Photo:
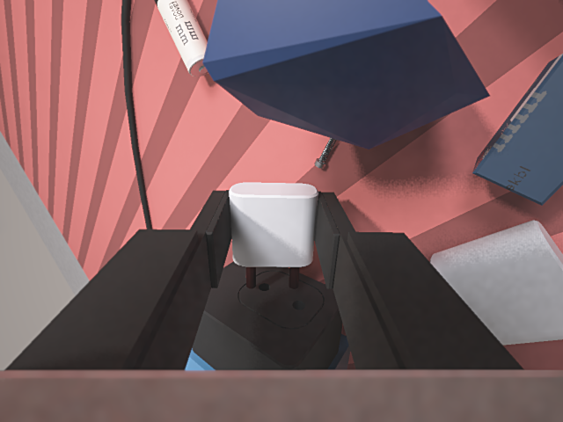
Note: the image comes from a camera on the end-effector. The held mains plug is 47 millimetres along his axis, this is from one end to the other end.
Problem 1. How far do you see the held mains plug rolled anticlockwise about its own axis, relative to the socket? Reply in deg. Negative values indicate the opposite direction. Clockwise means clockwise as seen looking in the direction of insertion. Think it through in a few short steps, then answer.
Across its tip, its midline runs from (246, 286) to (298, 286)
Matched to the socket, that would run from (253, 276) to (294, 297)
So it's rolled about 37° anticlockwise
So: 37

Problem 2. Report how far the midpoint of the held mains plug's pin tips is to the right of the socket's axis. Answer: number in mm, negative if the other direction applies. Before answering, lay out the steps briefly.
Tip at (272, 286), socket at (280, 295)
Gap along the axis ≈ 3.2 mm
Pushed straight in, it lands at (272, 292)
Its miss has a component of 8.6 px to the left
Scale that way ≈ 2.22 px/mm
Offset = 8.6 / 2.22 = 3.9 mm
So: -3.9

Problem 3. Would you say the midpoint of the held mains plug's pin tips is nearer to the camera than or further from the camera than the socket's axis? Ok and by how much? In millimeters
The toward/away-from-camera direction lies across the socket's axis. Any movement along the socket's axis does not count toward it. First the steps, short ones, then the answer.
Tip at (272, 286), socket at (280, 295)
Gap along the axis ≈ 3.2 mm
Pushed straight in, it lands at (272, 292)
Its miss has a component of 3.6 px further from the camera
Scale that way ≈ 1.53 px/mm
Offset = 3.6 / 1.53 = 2.4 mm
So: Further, 2.4 mm
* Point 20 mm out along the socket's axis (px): (282, 258)
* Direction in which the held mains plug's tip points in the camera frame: [-0.03, 0.91, 0.41]
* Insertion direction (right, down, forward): [-0.03, 0.91, 0.41]
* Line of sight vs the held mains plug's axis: 50°
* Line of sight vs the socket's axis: 48°
